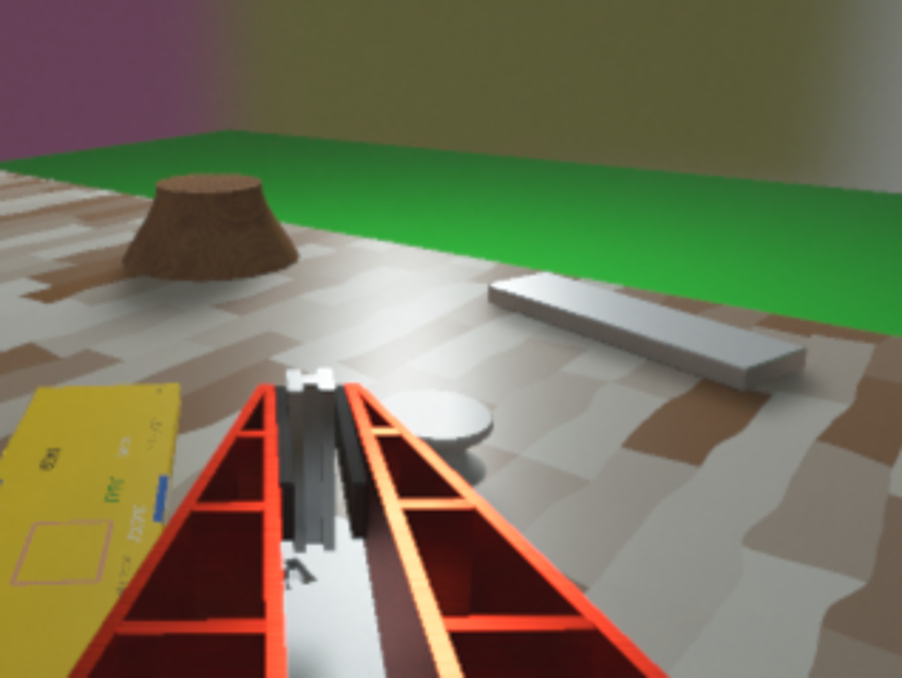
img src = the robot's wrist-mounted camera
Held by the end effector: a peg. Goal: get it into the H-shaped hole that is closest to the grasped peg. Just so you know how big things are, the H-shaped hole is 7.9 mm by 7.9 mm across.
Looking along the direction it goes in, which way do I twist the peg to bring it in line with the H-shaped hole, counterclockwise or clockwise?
Twist it 26° counterclockwise.

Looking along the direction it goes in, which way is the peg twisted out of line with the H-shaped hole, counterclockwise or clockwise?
It's twisted 26° clockwise out of line.

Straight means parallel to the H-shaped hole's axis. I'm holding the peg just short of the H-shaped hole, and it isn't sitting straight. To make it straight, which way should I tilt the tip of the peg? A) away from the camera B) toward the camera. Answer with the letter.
B

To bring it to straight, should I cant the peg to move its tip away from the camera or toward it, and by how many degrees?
Tip toward the camera, 4°

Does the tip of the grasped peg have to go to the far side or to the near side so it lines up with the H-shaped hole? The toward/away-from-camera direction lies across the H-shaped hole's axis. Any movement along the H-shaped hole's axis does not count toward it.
far side

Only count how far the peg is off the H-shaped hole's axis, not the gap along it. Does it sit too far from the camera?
No.

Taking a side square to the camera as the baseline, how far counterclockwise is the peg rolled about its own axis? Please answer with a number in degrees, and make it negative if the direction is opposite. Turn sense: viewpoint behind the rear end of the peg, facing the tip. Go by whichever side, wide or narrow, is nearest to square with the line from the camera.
3

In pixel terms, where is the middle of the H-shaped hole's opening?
[287, 574]

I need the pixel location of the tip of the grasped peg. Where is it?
[313, 539]

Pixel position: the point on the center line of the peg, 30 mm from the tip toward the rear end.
[310, 388]

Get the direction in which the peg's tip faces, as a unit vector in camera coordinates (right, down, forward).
[0.04, 0.95, 0.30]

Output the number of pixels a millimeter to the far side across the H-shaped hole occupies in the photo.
3.2

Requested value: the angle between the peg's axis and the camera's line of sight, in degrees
54 degrees

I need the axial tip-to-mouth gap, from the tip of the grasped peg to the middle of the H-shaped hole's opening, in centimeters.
1.0 cm

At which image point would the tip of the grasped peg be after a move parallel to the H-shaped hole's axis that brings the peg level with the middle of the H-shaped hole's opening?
[313, 586]

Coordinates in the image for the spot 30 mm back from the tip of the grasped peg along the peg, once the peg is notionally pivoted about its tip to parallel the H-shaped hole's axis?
[313, 383]

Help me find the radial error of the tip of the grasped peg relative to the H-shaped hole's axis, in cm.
0.6 cm
